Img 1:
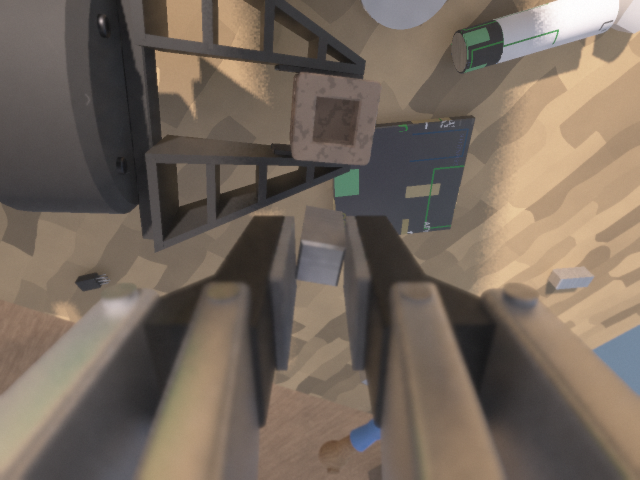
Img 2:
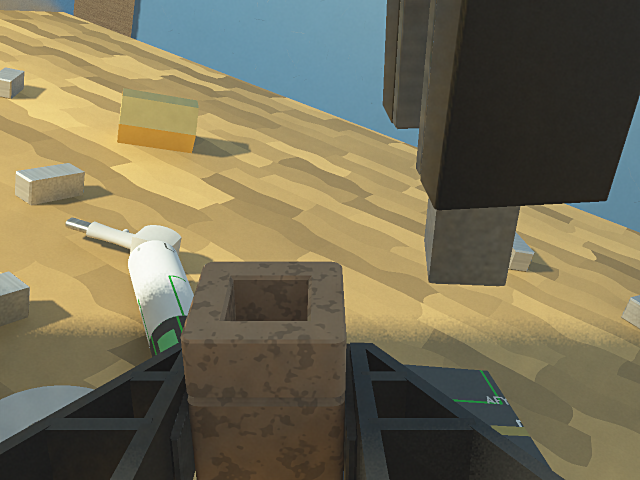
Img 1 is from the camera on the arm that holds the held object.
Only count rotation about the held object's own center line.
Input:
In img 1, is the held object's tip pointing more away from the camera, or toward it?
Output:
away
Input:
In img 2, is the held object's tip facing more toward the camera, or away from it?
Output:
away
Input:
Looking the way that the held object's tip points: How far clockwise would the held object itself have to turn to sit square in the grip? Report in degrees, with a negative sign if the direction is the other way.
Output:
-10
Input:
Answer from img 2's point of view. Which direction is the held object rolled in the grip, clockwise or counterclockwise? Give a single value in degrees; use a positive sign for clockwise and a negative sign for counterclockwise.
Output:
10
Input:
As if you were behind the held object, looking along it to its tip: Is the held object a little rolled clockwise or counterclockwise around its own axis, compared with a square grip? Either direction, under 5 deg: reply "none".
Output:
clockwise
